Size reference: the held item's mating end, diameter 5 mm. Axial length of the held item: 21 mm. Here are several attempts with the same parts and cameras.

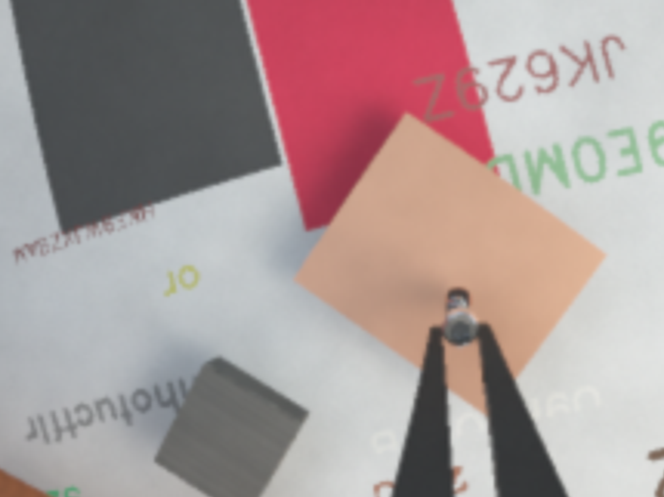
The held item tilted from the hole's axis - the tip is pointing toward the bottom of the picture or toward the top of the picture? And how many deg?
Up, 8°
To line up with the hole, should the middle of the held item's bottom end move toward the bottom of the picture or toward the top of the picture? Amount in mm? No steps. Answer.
Up, 1 mm
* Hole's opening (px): (458, 299)
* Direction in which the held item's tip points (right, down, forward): [0.06, -0.33, 0.94]
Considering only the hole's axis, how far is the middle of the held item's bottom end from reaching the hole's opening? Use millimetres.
Hard to tell when looking along the axis: roughly 0 to 15 mm. A side view would settle it.

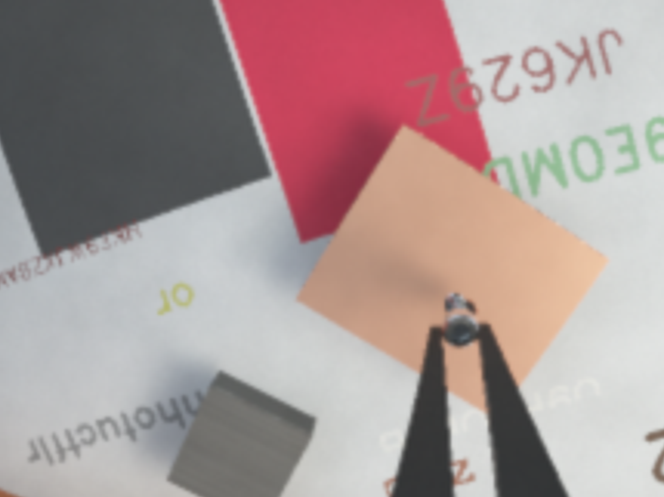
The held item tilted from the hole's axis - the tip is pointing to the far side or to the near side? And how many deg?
Near side, 2°
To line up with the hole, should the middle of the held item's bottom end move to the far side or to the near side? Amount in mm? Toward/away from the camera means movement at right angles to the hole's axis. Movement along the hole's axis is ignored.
Far side, 4 mm
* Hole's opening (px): (463, 311)
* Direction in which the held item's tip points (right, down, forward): [0.04, -0.39, 0.92]
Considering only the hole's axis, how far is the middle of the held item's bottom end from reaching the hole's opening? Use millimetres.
Hard to tell from this far: roughly 0 to 15 mm. A closer look would help.

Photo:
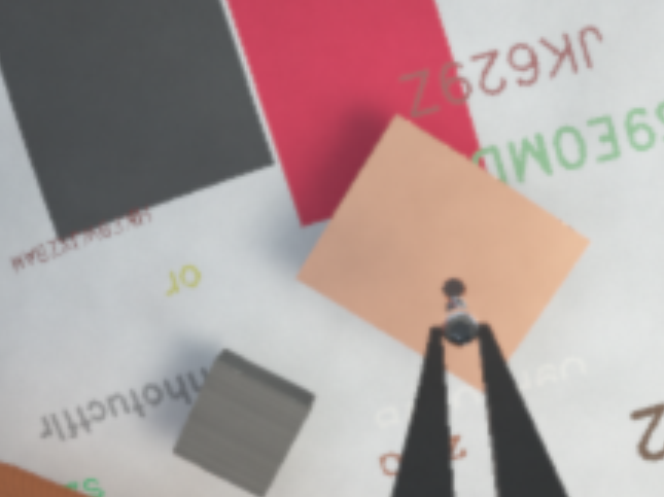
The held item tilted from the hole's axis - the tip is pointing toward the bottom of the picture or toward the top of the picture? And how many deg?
0°
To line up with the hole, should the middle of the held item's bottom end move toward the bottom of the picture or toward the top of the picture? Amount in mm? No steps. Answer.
0 mm
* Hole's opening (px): (453, 289)
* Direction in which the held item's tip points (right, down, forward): [0.06, -0.33, 0.94]
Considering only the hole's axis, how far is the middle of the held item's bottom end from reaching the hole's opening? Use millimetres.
Hard to tell when looking along the axis: roughly 7 to 29 mm. A side view would settle it.

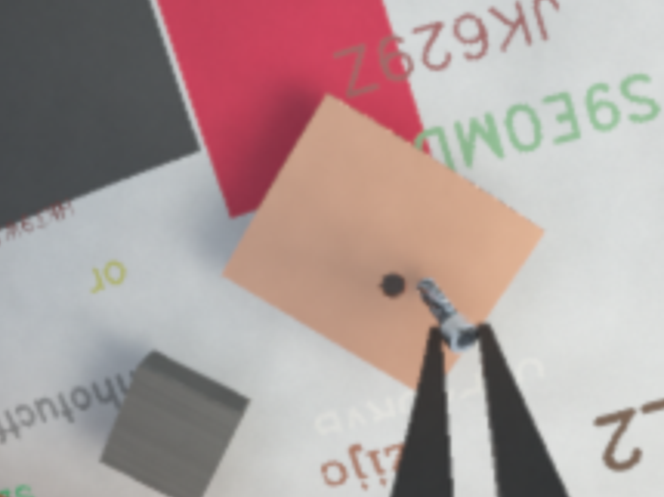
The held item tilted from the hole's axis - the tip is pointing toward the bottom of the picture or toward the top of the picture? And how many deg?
Up, 21°
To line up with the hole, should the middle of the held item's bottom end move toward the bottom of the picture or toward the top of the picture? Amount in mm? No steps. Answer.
Down, 1 mm
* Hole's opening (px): (392, 285)
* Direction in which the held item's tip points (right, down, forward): [-0.36, -0.64, 0.68]
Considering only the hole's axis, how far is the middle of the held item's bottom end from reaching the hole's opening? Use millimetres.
Hard to tell when looking along the axis: roughly 0 to 12 mm. A side view would settle it.

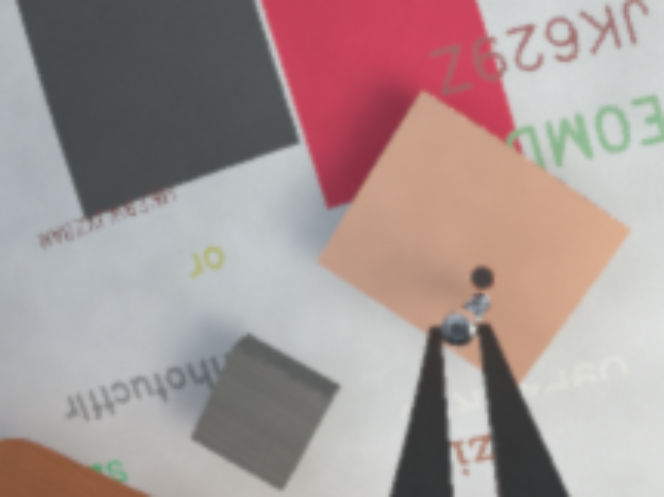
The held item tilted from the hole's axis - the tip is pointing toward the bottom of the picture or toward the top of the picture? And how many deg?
Up, 5°
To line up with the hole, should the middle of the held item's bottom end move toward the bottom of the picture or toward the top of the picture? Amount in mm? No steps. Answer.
Up, 4 mm
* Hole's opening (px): (481, 278)
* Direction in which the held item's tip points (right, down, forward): [0.37, -0.39, 0.84]
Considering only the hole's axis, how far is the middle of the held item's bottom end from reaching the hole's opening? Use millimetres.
Hard to tell when looking along the axis: roughly 0 to 16 mm. A side view would settle it.

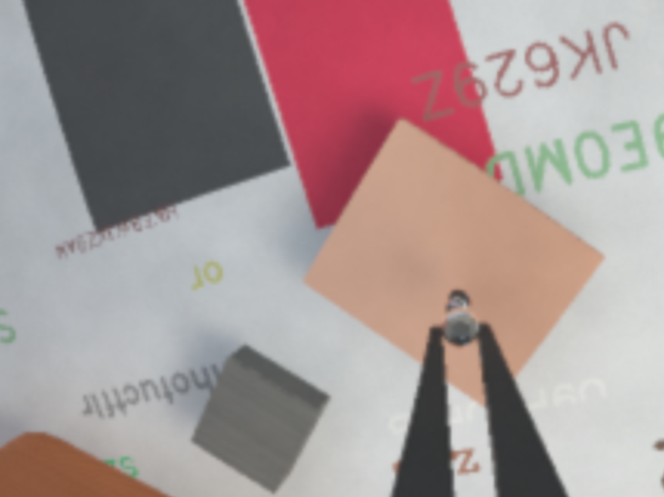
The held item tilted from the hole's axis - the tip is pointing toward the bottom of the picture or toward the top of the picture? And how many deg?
Down, 2°
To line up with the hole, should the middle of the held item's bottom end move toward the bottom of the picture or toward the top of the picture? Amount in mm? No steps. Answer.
Down, 1 mm
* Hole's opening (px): (457, 301)
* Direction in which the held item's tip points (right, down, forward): [0.06, -0.33, 0.94]
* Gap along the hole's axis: 9 mm

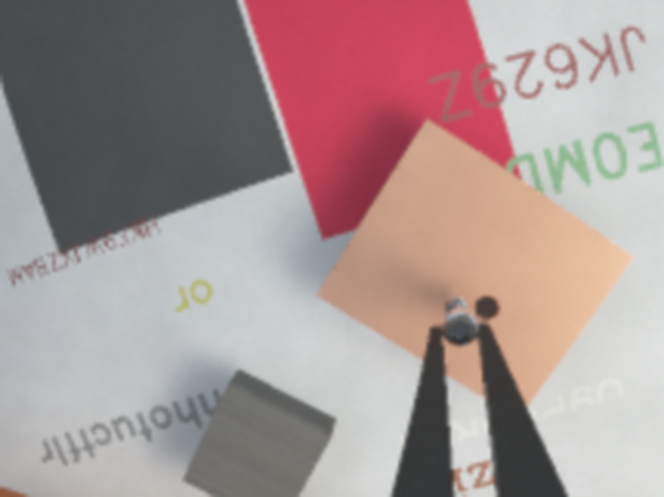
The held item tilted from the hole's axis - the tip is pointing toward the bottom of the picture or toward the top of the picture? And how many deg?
0°
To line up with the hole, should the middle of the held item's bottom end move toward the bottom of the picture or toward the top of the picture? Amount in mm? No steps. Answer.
Down, 1 mm
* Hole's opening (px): (486, 308)
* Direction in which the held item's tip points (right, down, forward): [0.06, -0.33, 0.94]
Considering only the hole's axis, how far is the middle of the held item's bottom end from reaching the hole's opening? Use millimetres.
Hard to tell when looking along the axis: roughly 0 to 12 mm. A side view would settle it.
